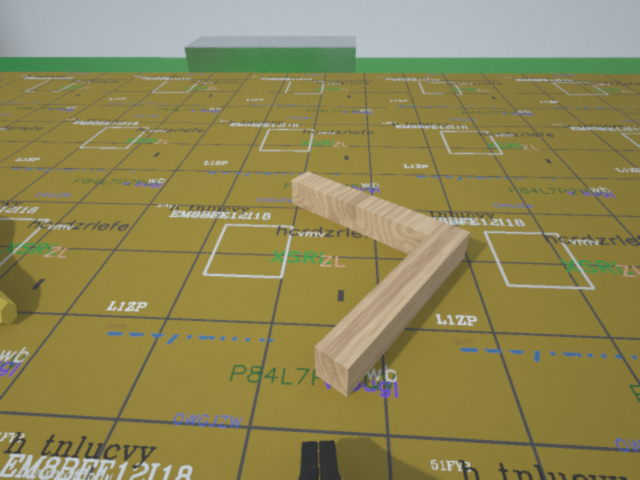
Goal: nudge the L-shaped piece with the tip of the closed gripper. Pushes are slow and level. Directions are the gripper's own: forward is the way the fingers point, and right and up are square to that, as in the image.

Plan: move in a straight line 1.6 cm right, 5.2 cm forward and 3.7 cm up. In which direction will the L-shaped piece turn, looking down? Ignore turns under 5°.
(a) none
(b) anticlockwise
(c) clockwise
a
